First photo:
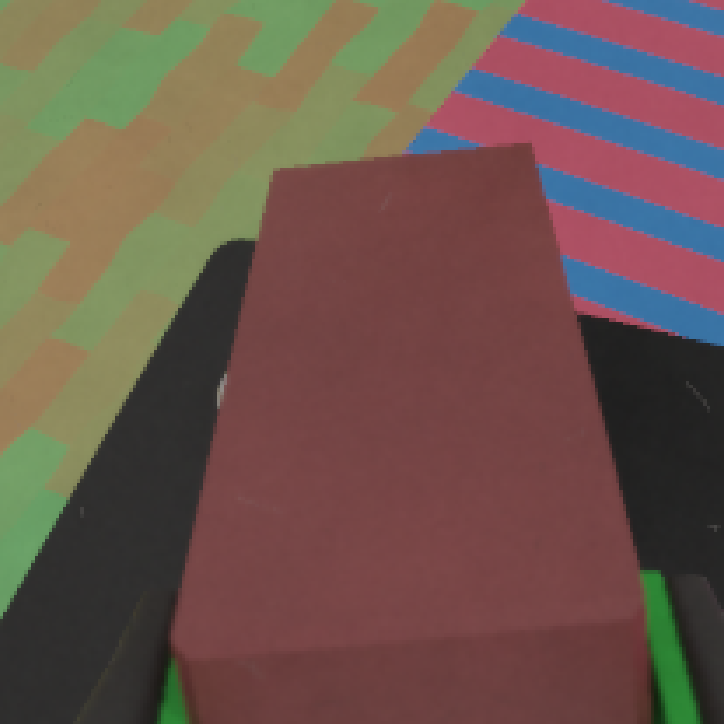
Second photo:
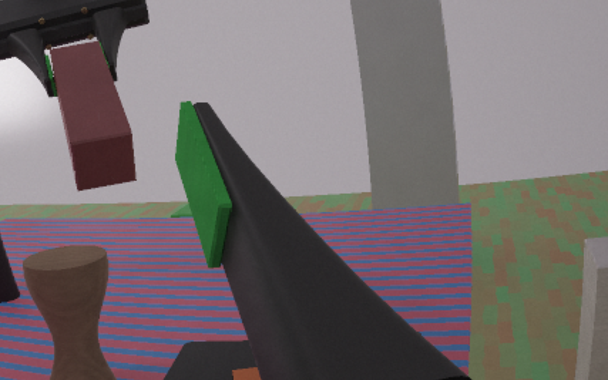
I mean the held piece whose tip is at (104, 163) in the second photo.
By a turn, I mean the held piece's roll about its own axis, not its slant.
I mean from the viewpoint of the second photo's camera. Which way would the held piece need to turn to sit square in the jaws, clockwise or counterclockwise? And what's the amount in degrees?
counterclockwise, 4 degrees
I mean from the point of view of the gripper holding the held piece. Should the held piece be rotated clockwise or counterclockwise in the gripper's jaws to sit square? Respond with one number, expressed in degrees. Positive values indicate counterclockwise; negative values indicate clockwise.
-4
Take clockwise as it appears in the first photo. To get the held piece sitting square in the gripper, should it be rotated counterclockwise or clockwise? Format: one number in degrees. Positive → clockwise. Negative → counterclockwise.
4
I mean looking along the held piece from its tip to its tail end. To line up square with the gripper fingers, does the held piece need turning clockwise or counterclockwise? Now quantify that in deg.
counterclockwise, 4 degrees
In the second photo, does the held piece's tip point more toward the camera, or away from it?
toward
